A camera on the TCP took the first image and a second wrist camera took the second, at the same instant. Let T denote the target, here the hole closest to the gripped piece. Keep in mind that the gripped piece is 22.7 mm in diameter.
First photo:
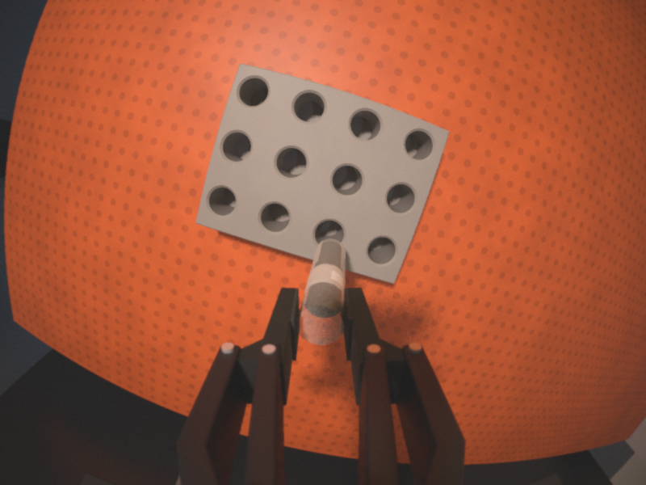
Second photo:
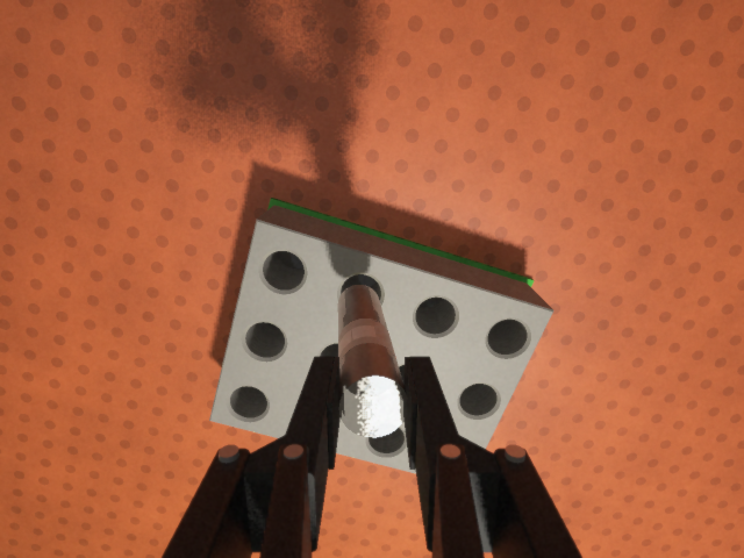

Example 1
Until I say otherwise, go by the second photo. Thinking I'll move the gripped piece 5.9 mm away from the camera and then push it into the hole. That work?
No. Tilt the gripped piece's back end 4.2° left and 3.2° away from the camera, pivoting on its leading end. Then make that move, and slide it straight in.
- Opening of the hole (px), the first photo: (329, 235)
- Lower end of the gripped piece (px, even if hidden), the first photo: (330, 252)
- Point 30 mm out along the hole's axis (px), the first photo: (330, 245)
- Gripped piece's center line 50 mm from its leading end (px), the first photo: (326, 280)
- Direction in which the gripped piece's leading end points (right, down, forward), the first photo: [0.08, -0.29, 0.95]
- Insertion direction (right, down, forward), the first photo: [0.00, -0.25, 0.97]
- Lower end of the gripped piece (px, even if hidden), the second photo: (358, 304)
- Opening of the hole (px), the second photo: (360, 294)
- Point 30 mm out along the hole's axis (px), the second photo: (359, 314)
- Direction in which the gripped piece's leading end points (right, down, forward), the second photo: [-0.08, -0.28, 0.96]
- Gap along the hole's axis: 29.1 mm
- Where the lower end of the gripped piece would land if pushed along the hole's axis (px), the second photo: (360, 285)
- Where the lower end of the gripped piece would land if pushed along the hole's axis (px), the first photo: (329, 241)

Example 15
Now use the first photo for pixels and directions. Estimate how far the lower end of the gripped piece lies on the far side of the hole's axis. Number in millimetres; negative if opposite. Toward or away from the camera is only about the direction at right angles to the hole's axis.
6.0

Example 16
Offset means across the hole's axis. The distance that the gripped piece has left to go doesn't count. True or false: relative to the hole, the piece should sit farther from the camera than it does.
False
